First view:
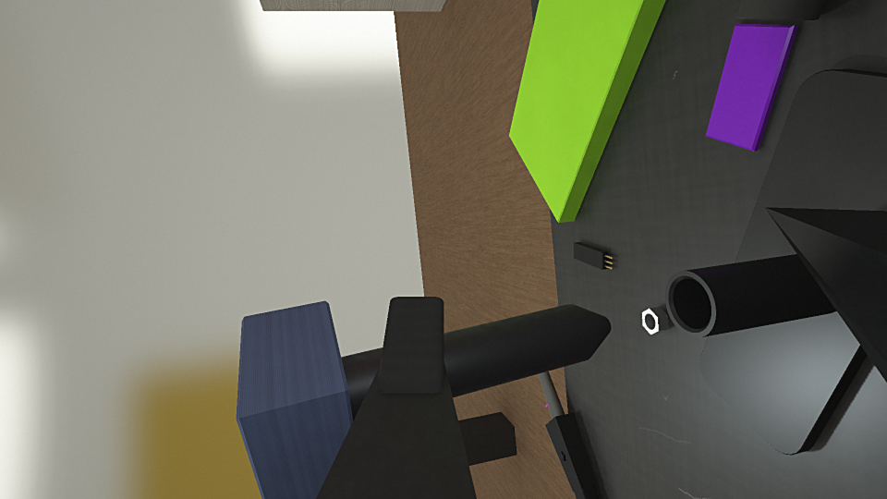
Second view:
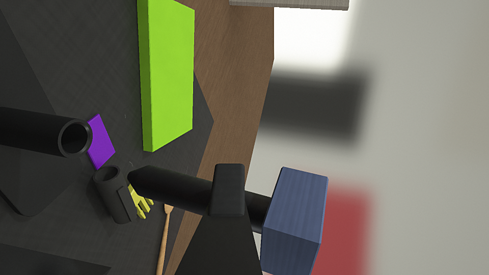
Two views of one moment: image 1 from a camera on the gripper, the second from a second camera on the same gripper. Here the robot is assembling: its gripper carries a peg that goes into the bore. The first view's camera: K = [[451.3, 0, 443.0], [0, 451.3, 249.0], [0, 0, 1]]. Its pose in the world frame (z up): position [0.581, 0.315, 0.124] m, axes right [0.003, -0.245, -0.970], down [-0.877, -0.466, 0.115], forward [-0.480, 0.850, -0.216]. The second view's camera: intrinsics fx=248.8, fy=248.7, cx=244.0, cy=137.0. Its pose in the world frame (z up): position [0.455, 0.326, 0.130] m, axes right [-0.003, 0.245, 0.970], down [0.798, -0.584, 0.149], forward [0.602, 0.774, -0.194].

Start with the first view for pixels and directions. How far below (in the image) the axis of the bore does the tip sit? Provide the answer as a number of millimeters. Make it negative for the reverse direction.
1

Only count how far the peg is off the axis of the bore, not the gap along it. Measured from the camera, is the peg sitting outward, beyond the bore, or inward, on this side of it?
Inward

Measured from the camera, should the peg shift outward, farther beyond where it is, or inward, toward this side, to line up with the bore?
Outward

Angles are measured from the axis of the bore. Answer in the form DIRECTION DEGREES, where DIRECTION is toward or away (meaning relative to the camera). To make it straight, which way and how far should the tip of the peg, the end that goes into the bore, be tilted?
toward 4

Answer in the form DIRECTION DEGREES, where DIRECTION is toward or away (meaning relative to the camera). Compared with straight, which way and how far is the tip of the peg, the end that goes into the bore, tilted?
away 4
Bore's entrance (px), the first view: (688, 304)
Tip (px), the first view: (605, 324)
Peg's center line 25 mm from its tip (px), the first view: (496, 352)
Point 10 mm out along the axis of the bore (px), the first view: (653, 310)
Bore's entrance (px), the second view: (76, 138)
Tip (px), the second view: (130, 175)
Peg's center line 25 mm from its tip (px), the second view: (189, 193)
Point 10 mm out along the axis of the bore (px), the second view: (97, 142)
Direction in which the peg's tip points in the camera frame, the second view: [-0.94, -0.20, 0.27]
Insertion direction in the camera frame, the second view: [-0.97, -0.15, 0.19]
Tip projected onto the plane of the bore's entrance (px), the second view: (66, 162)
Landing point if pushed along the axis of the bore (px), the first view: (722, 304)

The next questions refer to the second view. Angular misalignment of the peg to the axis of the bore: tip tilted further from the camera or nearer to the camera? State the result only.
Further

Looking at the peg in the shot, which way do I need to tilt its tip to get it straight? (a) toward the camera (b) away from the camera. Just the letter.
a
